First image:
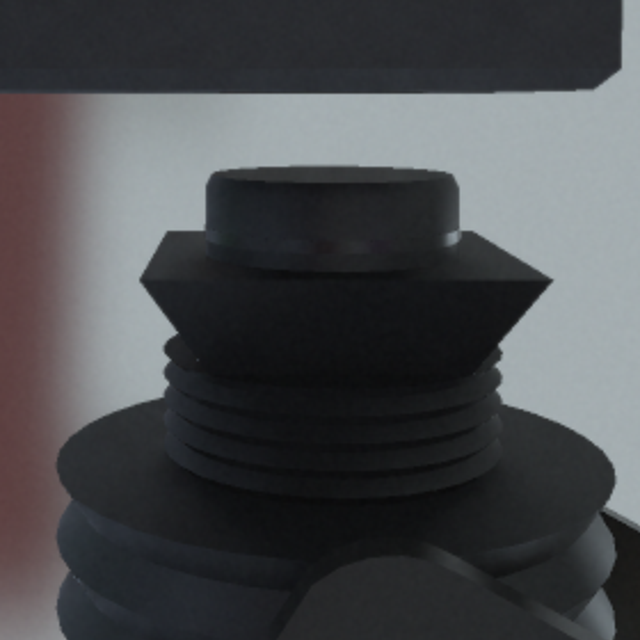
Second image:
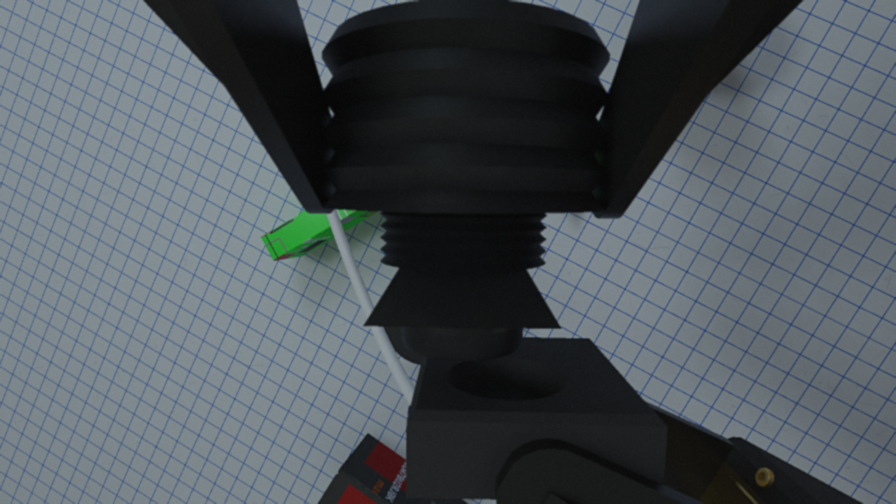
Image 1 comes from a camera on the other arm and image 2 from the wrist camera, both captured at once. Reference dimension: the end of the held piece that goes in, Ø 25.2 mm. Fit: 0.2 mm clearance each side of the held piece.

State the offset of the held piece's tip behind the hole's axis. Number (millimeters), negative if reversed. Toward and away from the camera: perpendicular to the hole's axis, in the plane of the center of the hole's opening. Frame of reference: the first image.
9.7
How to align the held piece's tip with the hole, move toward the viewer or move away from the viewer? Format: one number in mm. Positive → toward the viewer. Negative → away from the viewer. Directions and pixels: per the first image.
9.7
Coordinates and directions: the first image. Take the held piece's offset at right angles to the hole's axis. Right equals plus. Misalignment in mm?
1.6 mm
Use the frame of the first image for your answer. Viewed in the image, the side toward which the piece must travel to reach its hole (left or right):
Left
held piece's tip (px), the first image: (331, 173)
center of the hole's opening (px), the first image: (314, 92)
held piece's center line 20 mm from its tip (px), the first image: (331, 372)
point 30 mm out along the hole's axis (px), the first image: (314, 419)
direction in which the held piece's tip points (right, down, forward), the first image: [0.00, -1.00, -0.02]
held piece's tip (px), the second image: (461, 342)
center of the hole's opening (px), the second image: (505, 376)
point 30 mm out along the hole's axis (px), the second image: (509, 237)
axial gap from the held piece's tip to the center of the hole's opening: 8.0 mm
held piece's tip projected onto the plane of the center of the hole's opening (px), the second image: (461, 379)
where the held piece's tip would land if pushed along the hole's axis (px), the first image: (331, 93)
